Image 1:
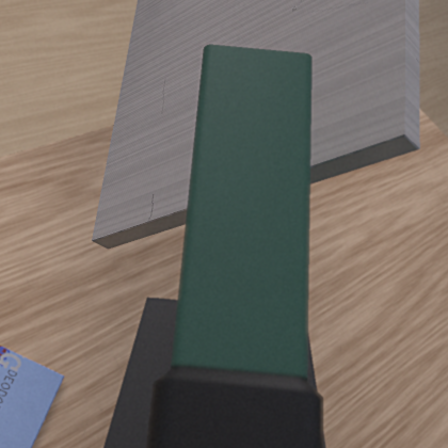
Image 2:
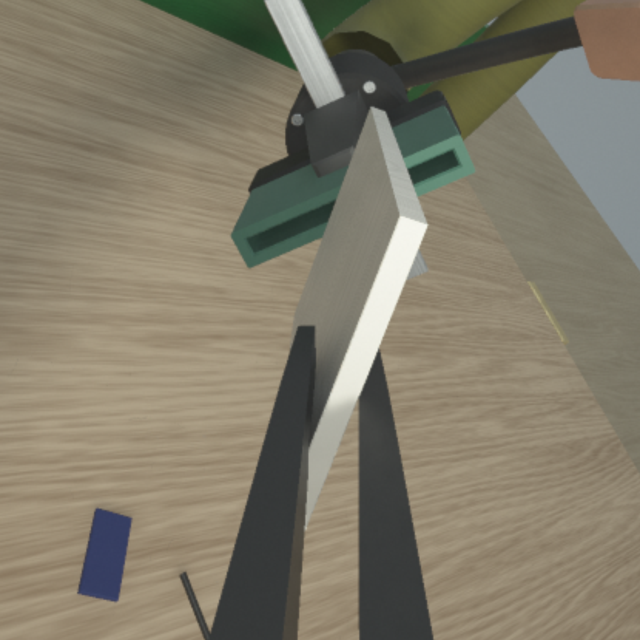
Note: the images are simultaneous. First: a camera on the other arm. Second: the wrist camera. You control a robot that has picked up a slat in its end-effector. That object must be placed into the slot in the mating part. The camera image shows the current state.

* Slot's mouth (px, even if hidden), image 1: (230, 216)
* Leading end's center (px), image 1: (228, 203)
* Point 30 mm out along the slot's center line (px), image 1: (240, 75)
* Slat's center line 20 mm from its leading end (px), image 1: (239, 108)
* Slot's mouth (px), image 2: (350, 203)
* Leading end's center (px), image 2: (338, 215)
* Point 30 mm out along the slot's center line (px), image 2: (348, 244)
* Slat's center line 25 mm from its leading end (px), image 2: (338, 246)
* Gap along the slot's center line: 5.0 mm
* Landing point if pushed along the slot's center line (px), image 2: (339, 209)
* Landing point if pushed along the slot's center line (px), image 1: (226, 228)
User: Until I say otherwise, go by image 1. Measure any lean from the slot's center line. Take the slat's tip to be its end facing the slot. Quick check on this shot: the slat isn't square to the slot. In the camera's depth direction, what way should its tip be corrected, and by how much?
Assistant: Toward the camera, 3.1°
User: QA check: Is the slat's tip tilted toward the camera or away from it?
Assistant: The tip is tilted 3.1° away from the camera.
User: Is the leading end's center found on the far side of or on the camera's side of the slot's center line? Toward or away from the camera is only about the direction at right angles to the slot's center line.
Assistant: Far side
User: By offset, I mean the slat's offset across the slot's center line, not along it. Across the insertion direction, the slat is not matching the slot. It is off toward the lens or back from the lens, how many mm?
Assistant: Back from the lens, 4.2 mm.
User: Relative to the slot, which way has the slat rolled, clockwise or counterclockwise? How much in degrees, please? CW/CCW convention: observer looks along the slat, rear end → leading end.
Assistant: 45.3 degrees counterclockwise
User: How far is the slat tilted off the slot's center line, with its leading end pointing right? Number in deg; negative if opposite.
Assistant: -2.0
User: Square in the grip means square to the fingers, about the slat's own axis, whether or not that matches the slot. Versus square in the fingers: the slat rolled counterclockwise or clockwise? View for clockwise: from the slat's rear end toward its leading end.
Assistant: Clockwise
